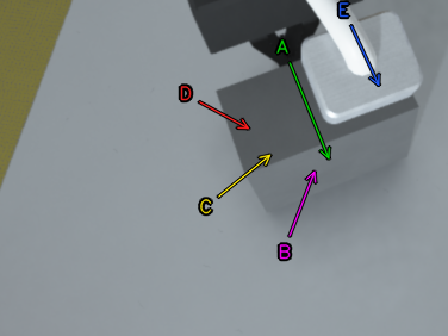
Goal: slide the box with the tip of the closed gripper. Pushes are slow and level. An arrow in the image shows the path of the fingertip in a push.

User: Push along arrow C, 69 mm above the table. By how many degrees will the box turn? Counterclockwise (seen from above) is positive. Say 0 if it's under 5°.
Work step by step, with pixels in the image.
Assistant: The push goes from (218, 196) to (269, 155).
In the image, it goes mostly right.
The center of mass is at (320, 126). Projected to the push's height, it's at (319, 115).
The push's line passes through the center of mass.
Pushing right, through the center of mass, slides it with almost no turn.
Answer: 0
